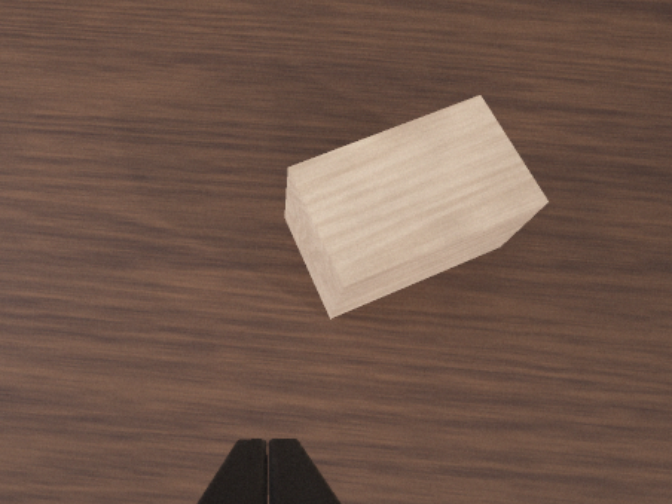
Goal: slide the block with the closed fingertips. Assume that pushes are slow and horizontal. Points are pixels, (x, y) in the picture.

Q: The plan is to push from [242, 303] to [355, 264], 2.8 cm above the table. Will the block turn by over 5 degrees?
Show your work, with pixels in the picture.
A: In the picture, it goes mostly right.
The center of mass is at [402, 210].
The push's line passes below the center of mass.
Pushing right, below the center of mass, turns it counterclockwise.
Answer: Yes
